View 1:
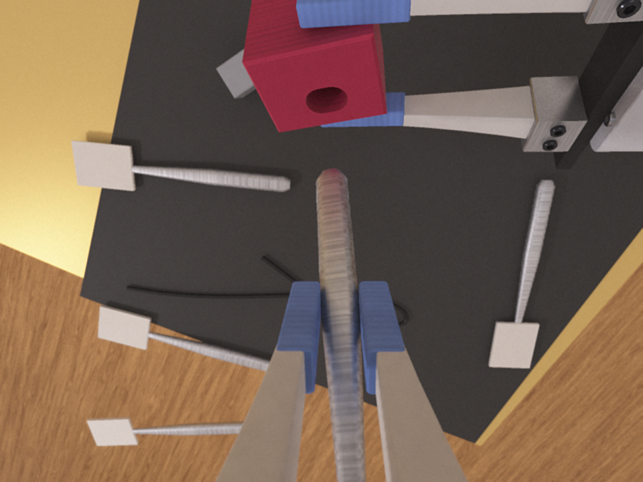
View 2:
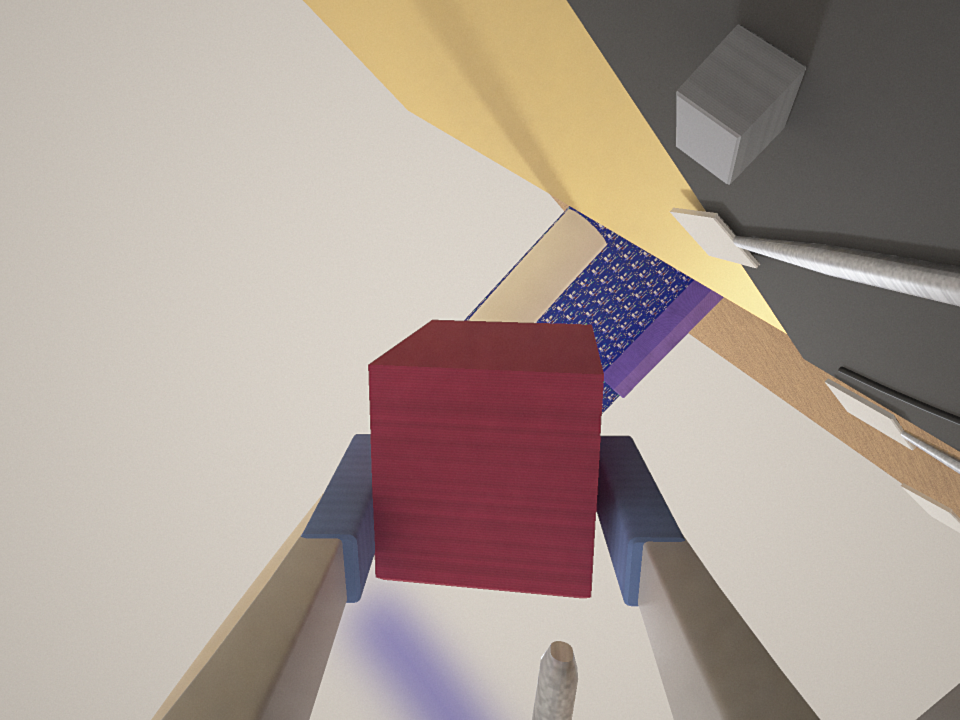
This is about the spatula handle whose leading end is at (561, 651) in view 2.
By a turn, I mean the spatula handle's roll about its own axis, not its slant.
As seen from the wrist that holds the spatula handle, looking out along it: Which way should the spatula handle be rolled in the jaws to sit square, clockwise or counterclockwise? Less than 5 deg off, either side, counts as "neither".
Clockwise
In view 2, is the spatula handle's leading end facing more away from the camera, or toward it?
Toward
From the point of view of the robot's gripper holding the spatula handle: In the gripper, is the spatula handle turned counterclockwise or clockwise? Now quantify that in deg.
Counterclockwise, 11 deg
